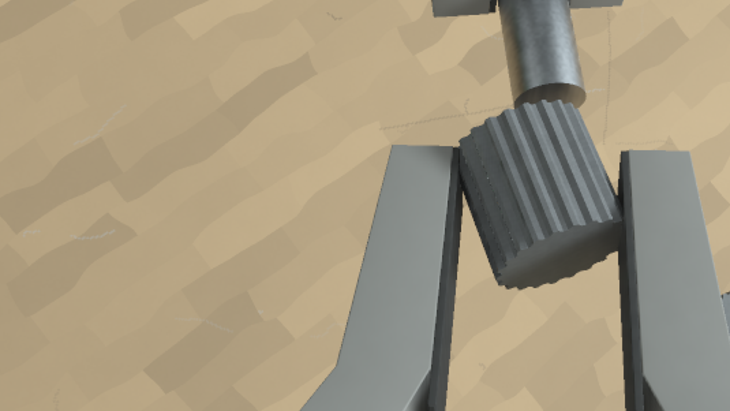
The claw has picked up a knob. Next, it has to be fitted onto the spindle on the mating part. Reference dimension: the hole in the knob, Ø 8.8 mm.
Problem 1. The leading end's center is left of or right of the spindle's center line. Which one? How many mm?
5 mm left
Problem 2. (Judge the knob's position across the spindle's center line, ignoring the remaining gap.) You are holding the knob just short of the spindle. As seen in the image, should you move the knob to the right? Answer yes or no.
Yes
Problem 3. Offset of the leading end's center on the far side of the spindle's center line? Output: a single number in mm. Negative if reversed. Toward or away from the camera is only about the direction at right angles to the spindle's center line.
1
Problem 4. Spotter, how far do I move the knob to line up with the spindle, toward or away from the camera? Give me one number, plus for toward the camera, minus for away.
+1 mm
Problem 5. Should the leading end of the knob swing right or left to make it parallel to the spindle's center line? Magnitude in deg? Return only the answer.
12 degrees right
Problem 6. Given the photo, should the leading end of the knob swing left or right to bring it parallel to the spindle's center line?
right
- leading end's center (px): (516, 138)
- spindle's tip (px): (550, 101)
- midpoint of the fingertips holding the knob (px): (539, 178)
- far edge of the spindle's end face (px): (552, 117)
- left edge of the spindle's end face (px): (513, 107)
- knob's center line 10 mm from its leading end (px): (547, 214)
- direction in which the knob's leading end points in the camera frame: [-0.34, -0.81, 0.48]
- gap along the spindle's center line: 3 mm
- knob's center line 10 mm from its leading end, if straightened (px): (528, 218)
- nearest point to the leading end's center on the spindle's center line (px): (554, 127)
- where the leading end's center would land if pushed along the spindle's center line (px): (512, 111)
